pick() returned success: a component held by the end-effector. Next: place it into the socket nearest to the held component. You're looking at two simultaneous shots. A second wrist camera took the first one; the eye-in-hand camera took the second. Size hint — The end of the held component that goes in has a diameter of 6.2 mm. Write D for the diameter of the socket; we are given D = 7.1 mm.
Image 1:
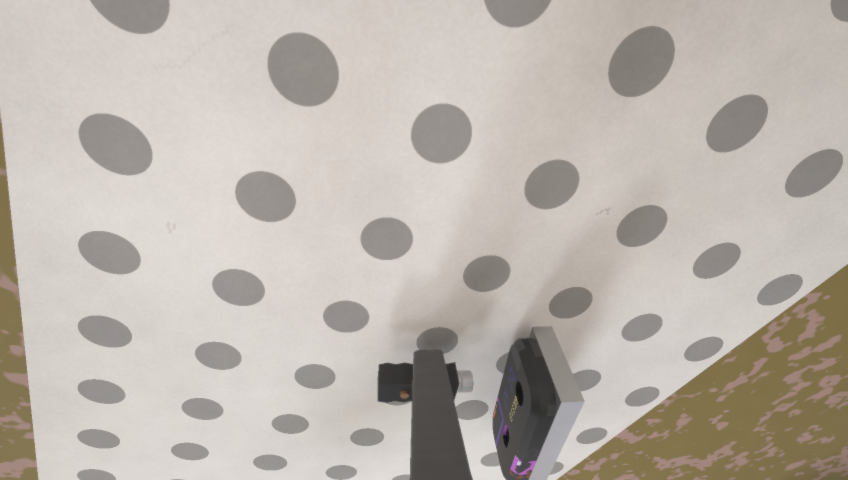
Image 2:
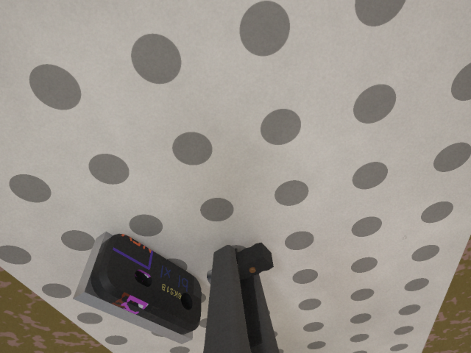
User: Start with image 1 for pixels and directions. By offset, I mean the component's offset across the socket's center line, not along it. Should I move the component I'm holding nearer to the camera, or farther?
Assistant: I should move it nearer.

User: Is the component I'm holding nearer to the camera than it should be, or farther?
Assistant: It's farther than it should be.

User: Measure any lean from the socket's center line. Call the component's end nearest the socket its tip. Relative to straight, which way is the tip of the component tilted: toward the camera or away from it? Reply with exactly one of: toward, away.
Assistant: away

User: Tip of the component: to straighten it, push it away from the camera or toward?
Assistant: Toward

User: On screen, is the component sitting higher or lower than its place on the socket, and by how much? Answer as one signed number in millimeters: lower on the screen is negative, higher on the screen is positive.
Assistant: +4.0 mm
